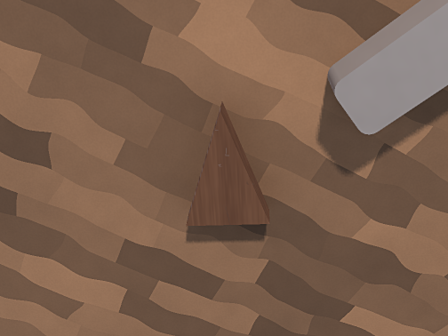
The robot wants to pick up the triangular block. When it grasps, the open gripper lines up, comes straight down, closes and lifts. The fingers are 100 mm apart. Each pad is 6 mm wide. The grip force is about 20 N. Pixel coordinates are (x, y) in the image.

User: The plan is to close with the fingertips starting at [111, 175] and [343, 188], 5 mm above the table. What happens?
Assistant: It's held firmly, and lifts cleanly.
